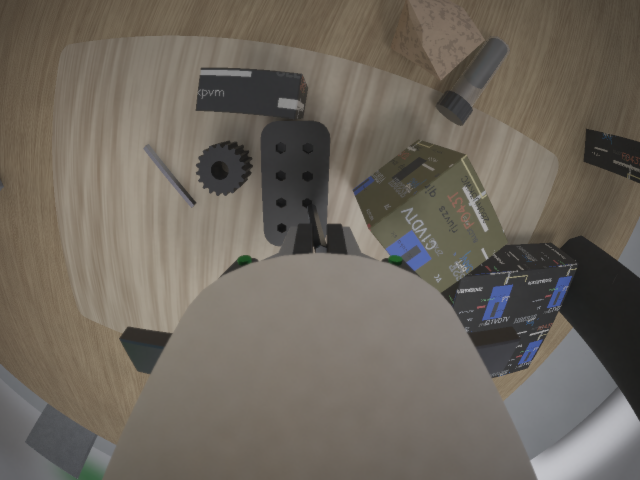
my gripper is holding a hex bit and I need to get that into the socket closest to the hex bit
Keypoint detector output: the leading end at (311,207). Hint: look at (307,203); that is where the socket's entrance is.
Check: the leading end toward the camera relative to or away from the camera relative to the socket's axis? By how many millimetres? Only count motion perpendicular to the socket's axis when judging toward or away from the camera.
away, 1.9 mm

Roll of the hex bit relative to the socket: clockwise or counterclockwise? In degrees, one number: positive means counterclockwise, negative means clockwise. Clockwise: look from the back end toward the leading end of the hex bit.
2

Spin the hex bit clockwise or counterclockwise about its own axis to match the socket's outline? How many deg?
clockwise, 2°

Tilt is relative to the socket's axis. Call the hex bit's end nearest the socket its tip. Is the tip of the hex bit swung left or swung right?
It's swung left.

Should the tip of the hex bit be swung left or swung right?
It should be swung right.

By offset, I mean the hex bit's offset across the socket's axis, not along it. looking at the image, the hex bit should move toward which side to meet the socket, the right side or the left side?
the left side

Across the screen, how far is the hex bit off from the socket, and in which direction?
2.8 mm to the right
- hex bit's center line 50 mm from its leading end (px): (320,246)
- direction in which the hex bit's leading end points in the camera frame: [-0.10, -0.43, 0.90]
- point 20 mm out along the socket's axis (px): (305,215)
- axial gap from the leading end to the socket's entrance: 1.6 mm
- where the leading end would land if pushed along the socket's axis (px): (311,207)
